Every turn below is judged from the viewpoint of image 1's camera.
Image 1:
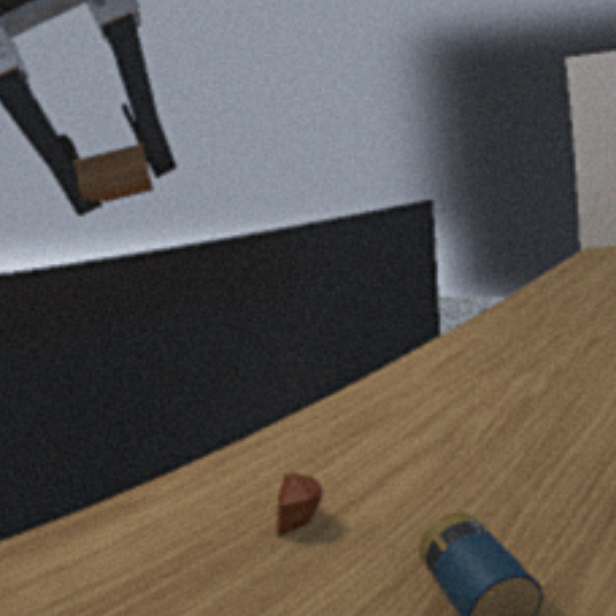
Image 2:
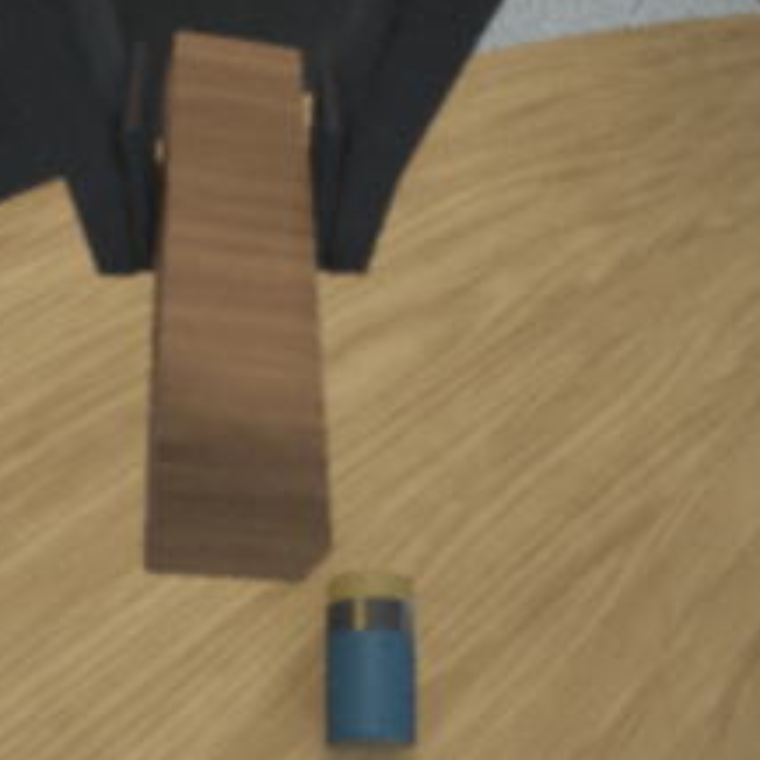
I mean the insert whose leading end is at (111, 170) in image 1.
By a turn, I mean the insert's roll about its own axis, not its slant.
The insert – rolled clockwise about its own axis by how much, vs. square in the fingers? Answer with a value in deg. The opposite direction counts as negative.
+12.3

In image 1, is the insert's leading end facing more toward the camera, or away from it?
toward
